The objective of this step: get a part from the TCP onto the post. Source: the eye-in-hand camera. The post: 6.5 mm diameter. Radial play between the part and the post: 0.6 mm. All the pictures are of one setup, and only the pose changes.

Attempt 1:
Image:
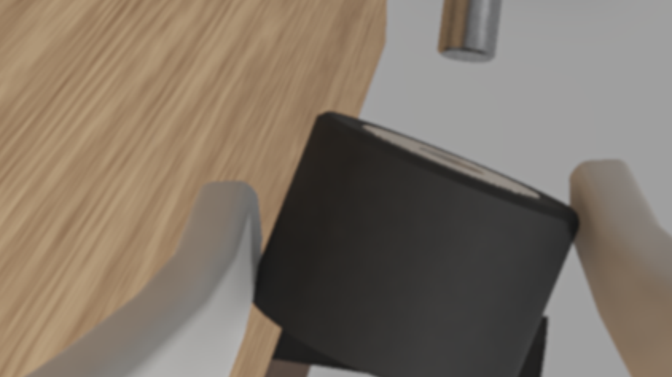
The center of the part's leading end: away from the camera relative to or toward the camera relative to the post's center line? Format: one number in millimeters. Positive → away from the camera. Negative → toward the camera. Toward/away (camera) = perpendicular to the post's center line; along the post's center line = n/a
-4.0
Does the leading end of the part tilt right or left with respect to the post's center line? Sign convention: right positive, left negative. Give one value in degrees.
15

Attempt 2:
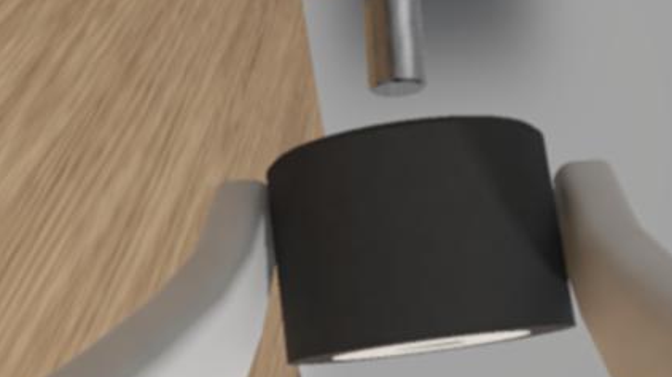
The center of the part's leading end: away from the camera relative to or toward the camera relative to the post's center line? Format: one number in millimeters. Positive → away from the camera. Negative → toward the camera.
-2.9
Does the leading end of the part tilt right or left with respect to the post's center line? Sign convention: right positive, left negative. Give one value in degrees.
-4

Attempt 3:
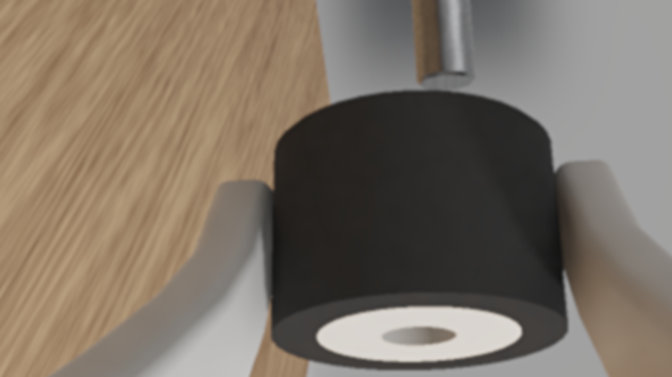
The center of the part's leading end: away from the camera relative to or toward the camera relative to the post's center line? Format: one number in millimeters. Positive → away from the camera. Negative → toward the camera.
-0.4
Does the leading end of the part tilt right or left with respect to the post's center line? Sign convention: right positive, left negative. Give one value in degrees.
1
